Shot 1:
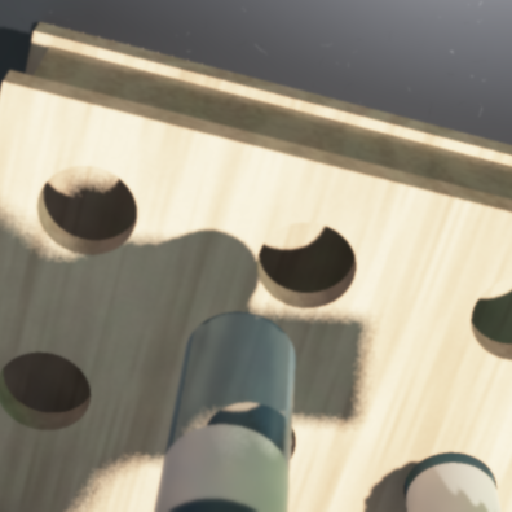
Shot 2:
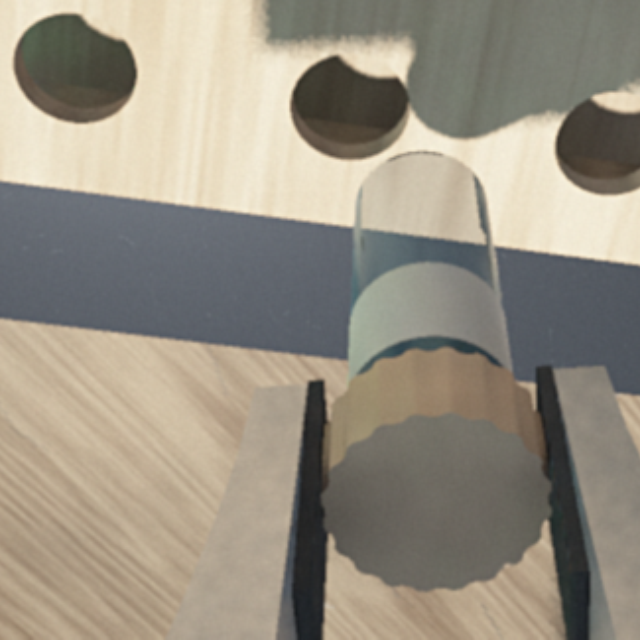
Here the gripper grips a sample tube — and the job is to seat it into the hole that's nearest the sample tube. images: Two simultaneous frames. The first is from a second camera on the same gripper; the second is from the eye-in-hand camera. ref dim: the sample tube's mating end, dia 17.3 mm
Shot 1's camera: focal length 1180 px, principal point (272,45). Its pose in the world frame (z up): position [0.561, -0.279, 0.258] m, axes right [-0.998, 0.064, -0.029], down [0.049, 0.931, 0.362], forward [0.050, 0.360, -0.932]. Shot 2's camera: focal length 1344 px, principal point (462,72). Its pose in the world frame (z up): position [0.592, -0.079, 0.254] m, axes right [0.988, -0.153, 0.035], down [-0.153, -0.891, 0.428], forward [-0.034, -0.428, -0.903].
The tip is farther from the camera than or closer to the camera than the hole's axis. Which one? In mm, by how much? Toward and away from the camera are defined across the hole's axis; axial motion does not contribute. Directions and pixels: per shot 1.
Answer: 1 mm closer
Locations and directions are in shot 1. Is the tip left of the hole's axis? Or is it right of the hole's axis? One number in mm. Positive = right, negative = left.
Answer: -10
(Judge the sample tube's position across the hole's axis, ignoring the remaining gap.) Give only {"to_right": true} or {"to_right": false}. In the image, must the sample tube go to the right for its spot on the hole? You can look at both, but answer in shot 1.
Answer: {"to_right": true}
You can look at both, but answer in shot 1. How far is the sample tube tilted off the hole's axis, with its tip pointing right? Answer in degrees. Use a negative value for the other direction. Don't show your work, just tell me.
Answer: 1
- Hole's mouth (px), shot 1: (306,266)
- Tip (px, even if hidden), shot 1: (240,355)
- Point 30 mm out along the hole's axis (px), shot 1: (306,370)
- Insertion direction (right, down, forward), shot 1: [0.03, -0.36, 0.93]
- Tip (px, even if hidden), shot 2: (421,205)
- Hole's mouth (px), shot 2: (349,108)
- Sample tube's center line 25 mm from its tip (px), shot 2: (427,318)
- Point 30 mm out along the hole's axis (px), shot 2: (340,214)
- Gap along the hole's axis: 28 mm
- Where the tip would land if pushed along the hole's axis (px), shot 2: (419,108)
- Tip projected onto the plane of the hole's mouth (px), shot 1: (249,259)
